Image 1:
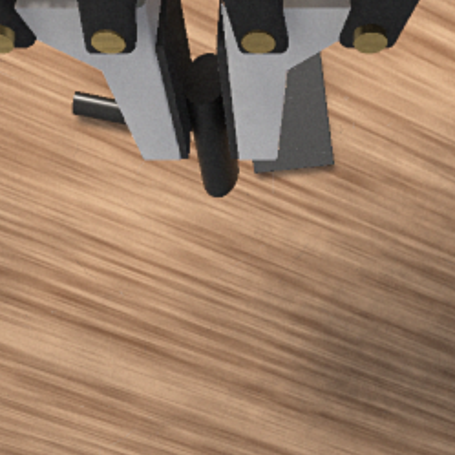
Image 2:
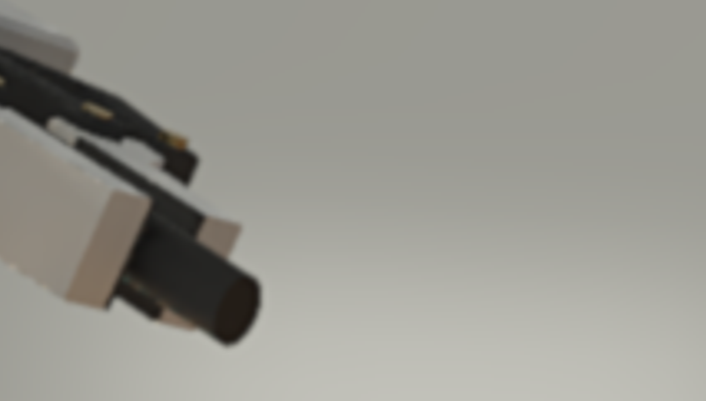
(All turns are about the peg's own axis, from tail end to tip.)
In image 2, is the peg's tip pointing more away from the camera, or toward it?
Toward

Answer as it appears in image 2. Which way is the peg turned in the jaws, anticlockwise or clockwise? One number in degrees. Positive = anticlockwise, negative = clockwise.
8

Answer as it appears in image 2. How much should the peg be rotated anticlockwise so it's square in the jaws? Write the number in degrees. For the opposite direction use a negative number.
-8

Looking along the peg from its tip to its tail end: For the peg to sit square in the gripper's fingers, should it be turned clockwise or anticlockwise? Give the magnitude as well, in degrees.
Clockwise, 8 degrees
